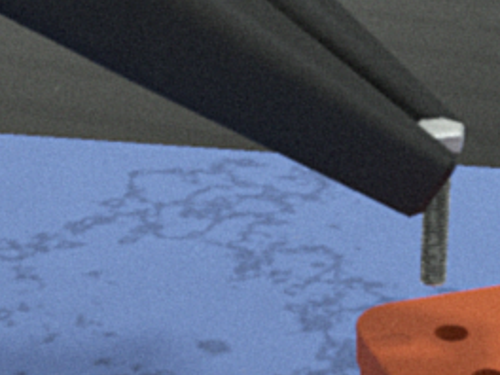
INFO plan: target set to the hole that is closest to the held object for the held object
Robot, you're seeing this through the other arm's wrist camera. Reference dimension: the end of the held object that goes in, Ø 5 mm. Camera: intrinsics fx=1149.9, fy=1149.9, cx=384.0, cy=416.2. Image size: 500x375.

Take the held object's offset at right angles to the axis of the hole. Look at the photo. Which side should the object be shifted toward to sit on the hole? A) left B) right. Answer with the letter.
B

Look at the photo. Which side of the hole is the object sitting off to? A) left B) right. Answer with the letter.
A
